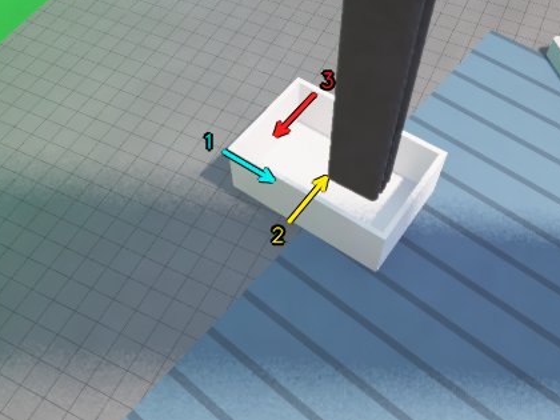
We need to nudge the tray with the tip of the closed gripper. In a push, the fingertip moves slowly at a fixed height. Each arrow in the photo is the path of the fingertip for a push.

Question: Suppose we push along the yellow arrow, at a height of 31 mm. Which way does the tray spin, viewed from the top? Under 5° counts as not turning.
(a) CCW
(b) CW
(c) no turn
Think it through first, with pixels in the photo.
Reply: The push goes from (289, 221) to (325, 177).
In the photo, it goes mostly up.
The center of mass is at (334, 174). Projected to the push's height, it's at (335, 164).
The push's line passes through the center of mass.
Pushing up, through the center of mass, slides it with almost no turn.
Answer: c
